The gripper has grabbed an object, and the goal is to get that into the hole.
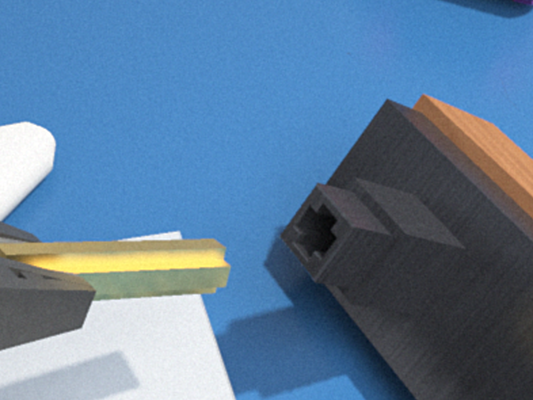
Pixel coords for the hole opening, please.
[314, 231]

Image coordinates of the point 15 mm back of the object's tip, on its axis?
[131, 269]

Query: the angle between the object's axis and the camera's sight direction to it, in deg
54

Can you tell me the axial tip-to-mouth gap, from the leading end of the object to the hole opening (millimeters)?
19.9

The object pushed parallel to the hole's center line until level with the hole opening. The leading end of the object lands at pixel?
[299, 280]

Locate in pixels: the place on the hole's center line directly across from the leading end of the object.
[230, 212]

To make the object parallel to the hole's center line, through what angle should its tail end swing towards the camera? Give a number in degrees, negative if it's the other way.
+6

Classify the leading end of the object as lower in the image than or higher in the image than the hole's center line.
lower

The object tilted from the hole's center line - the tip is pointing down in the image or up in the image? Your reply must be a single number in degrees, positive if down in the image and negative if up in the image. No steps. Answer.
-10

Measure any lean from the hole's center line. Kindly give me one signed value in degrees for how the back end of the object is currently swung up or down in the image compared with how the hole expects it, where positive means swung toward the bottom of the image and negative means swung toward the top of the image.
+10°

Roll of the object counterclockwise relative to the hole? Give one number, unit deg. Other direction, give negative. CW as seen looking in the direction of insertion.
+16

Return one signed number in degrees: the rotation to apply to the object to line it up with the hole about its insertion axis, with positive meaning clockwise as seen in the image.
16

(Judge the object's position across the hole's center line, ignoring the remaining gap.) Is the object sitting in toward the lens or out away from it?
out

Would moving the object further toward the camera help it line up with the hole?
Yes

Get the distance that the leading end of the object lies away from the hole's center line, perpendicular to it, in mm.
8.6
